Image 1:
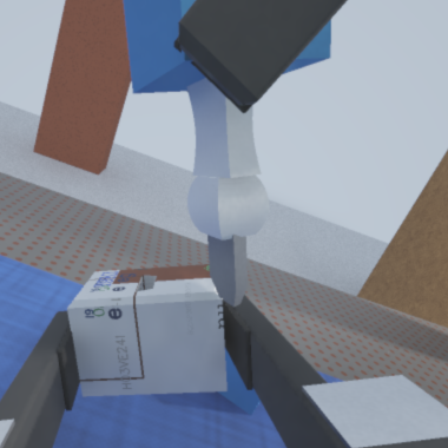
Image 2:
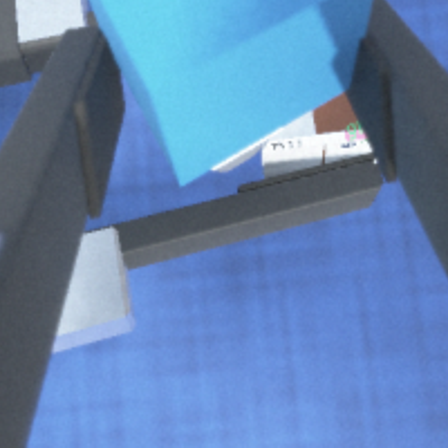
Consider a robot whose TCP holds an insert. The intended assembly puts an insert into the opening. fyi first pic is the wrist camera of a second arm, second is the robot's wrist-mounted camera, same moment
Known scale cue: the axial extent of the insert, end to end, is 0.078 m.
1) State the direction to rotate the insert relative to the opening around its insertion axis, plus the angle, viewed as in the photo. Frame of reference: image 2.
clockwise, 23.8°
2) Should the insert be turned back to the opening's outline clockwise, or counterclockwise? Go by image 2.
clockwise
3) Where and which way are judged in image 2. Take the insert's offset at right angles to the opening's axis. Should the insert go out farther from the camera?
Yes
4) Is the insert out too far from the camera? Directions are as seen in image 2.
No
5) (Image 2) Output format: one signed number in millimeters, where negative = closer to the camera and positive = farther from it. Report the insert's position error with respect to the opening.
-21.9
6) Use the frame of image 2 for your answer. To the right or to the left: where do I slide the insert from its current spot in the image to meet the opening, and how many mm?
To the right, 14.4 mm
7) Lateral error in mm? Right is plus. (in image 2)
-14.4 mm
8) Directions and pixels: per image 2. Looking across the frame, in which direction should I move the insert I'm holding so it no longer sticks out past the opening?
To the right.
